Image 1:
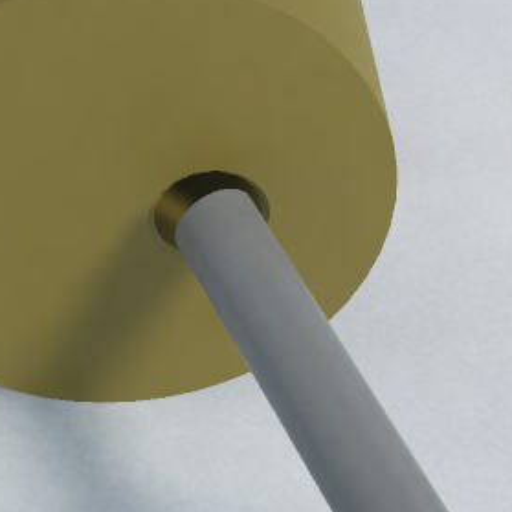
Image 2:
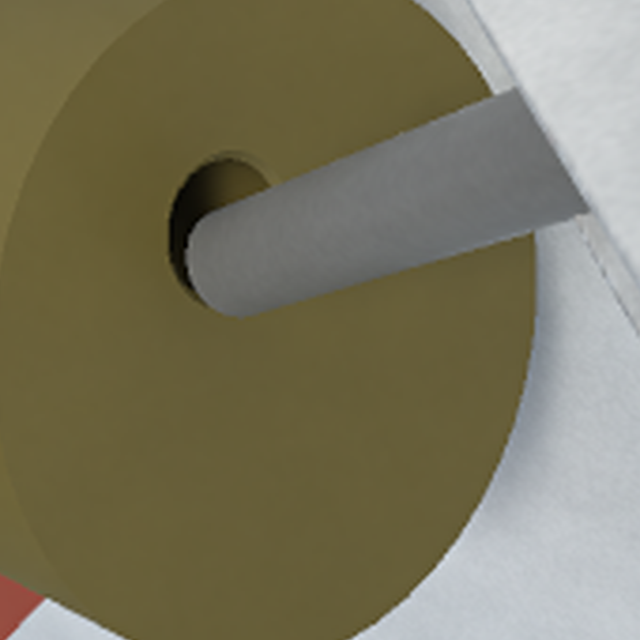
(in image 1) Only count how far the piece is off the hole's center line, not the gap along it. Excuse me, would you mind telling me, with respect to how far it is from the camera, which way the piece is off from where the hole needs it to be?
Too near the camera
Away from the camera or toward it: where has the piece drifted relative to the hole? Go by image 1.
Toward it
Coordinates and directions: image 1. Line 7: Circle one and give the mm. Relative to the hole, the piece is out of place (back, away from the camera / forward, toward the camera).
Forward, toward the camera, 3 mm
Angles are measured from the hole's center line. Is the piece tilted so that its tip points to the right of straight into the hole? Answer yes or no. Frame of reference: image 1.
no
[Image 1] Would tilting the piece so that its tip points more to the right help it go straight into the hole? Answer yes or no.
yes
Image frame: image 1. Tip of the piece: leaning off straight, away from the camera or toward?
Toward
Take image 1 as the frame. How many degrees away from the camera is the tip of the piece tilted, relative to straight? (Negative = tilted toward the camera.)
-7°
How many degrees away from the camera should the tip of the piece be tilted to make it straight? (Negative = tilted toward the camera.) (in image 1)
7°
